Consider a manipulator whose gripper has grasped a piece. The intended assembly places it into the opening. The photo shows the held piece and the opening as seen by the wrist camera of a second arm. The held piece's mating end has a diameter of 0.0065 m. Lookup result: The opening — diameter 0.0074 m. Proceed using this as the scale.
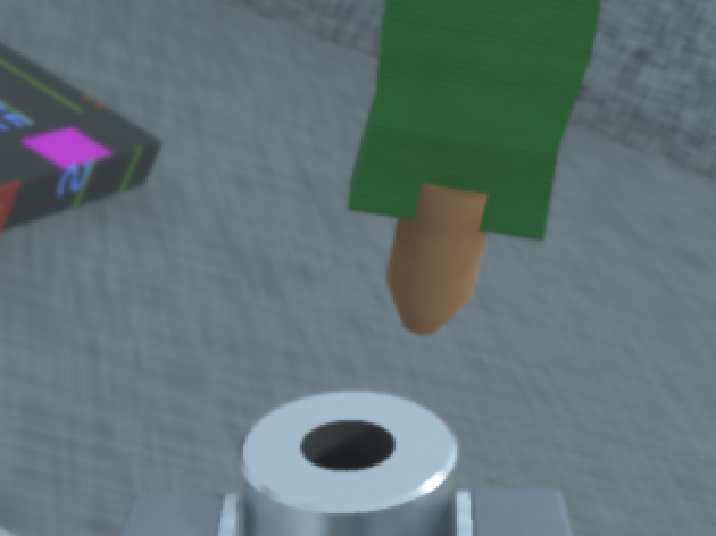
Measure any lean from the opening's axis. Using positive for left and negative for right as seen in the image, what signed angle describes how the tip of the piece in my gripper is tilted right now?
10°
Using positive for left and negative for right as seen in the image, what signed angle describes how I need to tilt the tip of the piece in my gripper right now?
-10°
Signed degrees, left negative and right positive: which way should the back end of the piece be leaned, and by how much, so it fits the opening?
-10°
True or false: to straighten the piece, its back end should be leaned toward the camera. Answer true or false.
false
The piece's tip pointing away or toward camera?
away
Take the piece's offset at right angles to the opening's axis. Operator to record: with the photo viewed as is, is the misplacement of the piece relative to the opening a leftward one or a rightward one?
Rightward
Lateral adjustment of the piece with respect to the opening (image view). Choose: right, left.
Left
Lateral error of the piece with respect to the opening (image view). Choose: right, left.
Right
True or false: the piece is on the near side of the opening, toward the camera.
True
